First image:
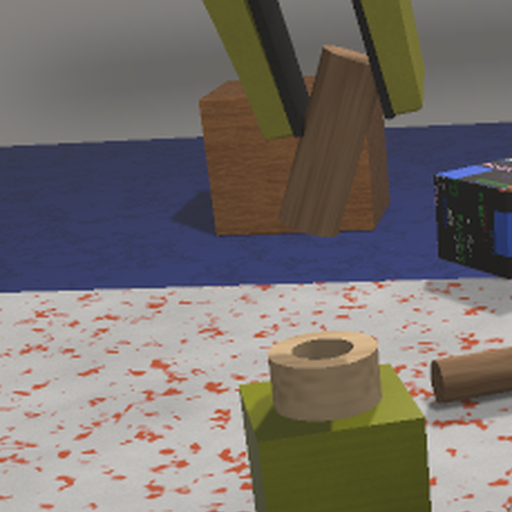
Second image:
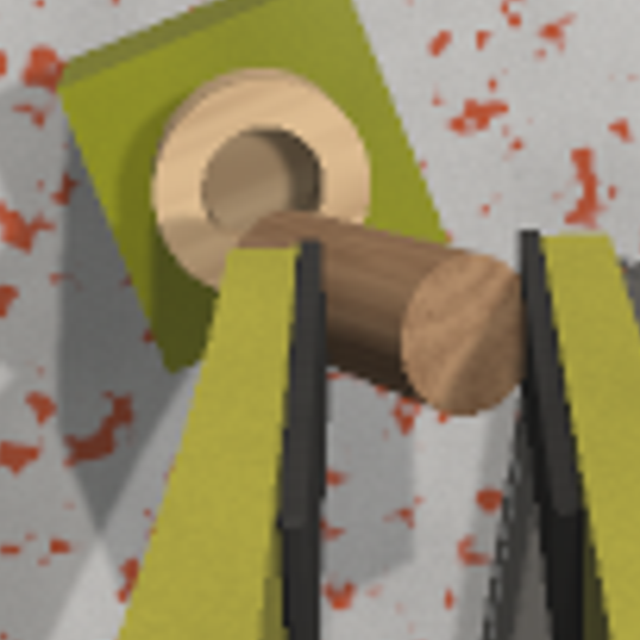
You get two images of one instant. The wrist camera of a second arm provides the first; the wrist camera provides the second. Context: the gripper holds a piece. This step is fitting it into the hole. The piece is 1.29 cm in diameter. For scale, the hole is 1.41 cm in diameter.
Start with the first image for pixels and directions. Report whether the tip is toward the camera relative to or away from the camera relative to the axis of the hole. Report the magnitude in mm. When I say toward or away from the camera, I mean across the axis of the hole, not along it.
Toward, 4 mm
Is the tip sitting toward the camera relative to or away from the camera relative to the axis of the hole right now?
Toward
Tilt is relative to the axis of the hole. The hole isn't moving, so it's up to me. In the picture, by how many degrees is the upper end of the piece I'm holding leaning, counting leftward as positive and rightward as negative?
-21°
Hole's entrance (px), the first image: [322, 348]
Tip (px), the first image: [308, 225]
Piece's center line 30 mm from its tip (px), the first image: [347, 83]
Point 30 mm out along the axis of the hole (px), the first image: [308, 214]
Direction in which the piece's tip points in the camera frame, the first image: [-0.29, 0.85, 0.44]
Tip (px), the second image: [287, 276]
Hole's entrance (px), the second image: [263, 188]
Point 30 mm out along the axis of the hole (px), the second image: [282, 241]
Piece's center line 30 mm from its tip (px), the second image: [437, 323]
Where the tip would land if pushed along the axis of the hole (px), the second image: [268, 220]
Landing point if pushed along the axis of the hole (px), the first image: [321, 354]
